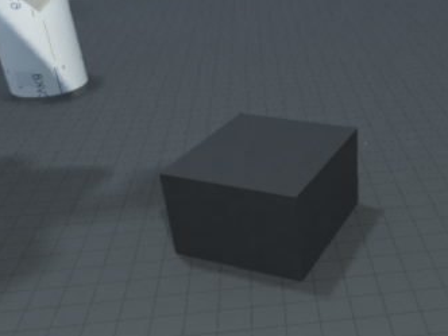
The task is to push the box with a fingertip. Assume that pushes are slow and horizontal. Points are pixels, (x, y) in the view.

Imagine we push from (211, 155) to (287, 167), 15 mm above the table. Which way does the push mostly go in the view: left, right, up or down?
right

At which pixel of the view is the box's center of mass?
(268, 189)

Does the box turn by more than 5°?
Yes
